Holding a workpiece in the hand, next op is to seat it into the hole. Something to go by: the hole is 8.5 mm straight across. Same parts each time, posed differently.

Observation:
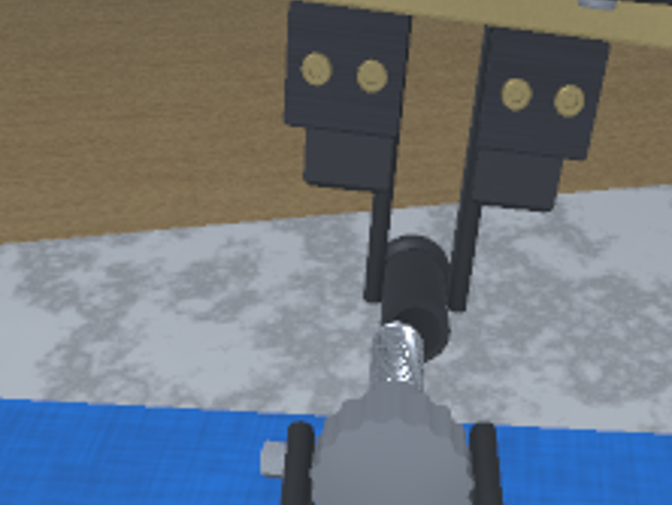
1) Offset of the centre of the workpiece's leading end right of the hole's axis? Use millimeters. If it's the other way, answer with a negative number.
-2.9
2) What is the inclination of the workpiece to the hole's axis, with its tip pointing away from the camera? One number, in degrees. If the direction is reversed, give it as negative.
-1
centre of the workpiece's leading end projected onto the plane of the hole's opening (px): (397, 330)

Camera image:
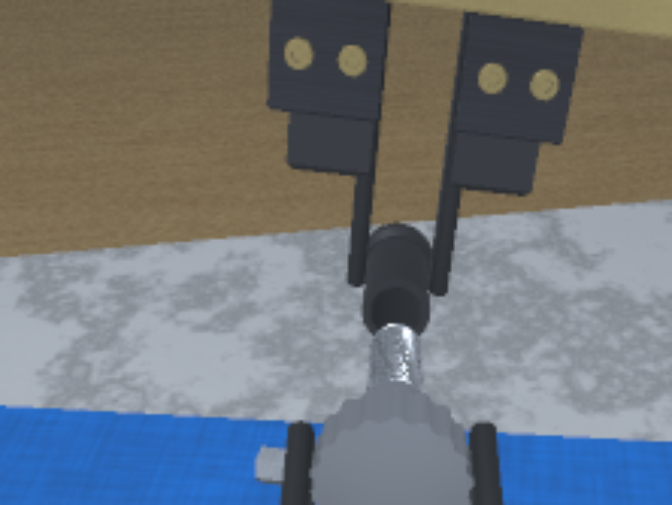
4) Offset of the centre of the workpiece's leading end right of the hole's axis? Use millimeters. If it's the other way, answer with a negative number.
0.1
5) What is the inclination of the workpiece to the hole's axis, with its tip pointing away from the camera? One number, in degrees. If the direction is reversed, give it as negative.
-2
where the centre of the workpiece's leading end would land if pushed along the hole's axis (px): (396, 323)

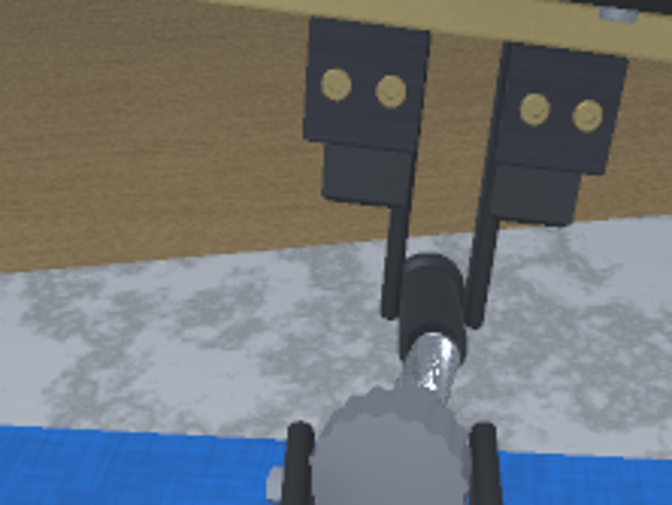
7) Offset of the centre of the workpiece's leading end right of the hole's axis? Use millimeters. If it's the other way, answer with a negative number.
0.2
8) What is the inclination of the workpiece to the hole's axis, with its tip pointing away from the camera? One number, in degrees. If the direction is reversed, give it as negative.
1
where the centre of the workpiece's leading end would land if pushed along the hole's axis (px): (434, 346)

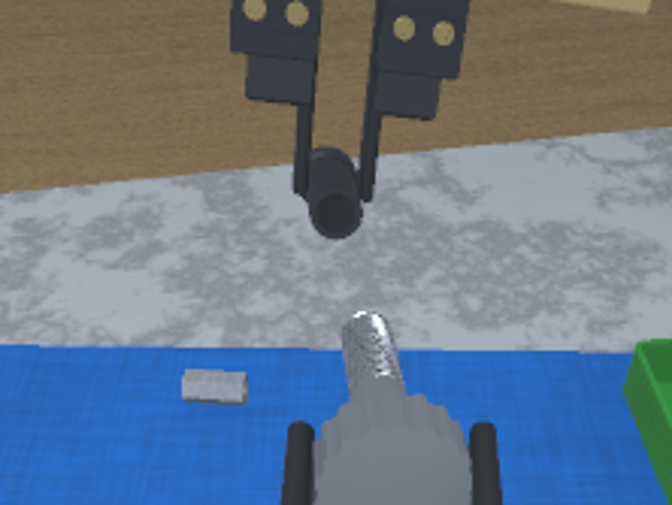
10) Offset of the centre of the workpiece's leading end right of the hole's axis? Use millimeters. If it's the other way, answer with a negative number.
-0.1
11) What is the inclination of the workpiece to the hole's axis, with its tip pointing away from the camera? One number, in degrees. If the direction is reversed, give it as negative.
-3
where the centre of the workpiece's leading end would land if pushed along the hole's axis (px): (335, 213)

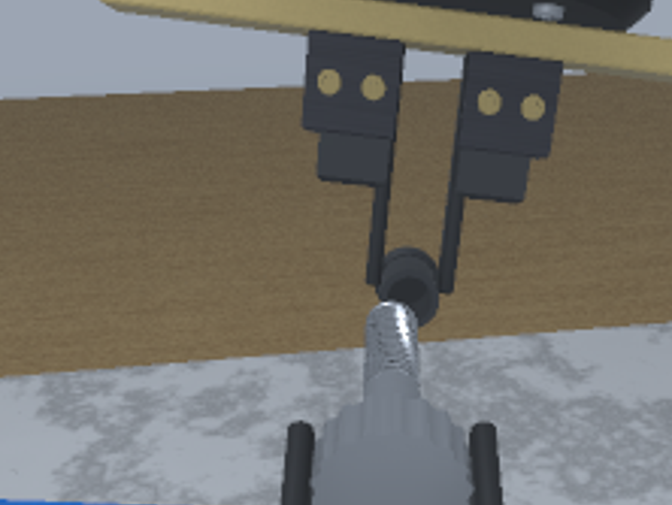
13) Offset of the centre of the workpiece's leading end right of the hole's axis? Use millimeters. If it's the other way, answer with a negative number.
-3.3
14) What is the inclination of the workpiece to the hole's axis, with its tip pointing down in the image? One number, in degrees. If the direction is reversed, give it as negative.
-20
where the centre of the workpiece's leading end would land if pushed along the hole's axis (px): (391, 293)

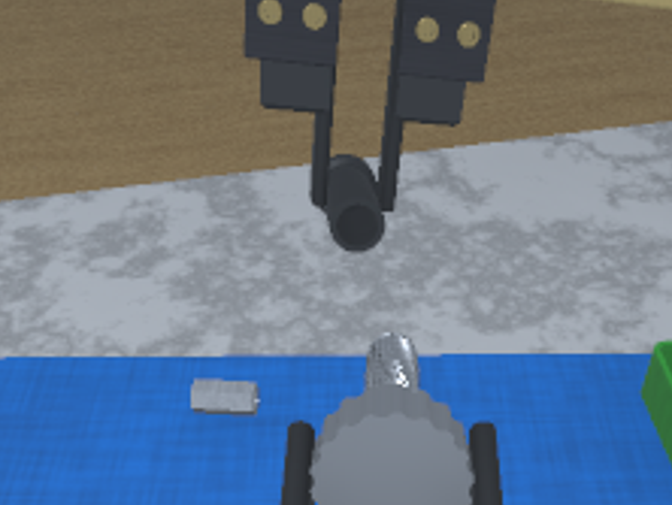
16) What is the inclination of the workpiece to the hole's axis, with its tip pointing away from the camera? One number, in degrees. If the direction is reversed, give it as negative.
6
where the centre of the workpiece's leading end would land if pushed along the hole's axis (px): (358, 246)

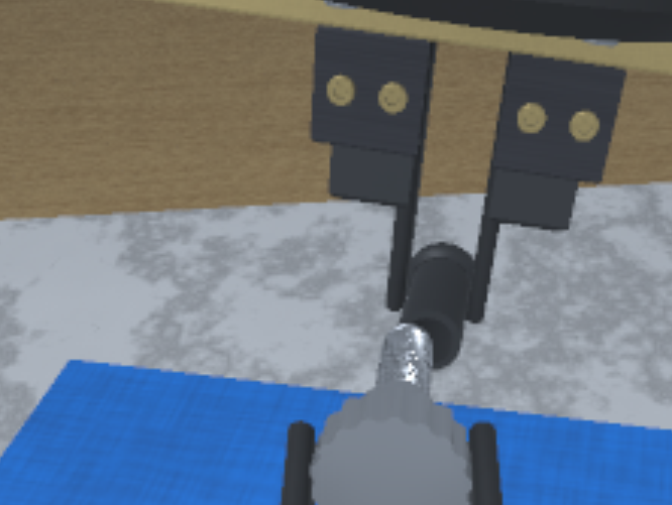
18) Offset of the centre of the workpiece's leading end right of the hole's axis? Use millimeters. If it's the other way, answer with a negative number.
-3.0
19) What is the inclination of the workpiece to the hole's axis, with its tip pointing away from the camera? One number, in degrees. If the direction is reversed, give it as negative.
3
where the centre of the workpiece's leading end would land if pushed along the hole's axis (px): (415, 318)

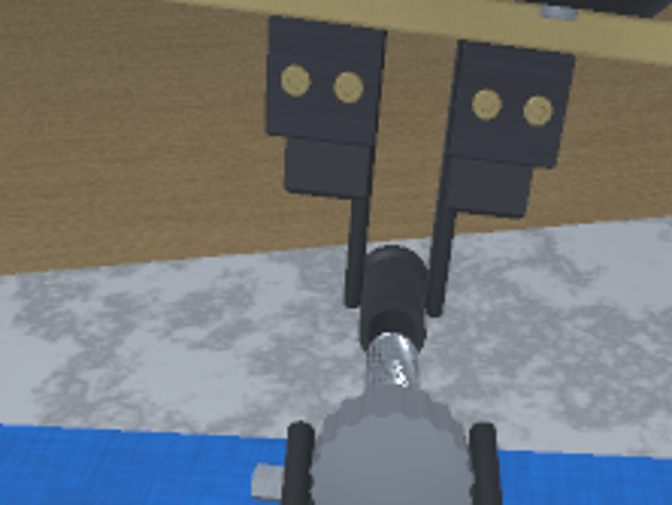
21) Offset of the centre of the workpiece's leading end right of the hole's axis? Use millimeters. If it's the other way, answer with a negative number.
0.0
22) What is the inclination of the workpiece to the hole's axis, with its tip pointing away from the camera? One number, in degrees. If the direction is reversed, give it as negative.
0
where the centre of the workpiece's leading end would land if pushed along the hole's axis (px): (392, 334)
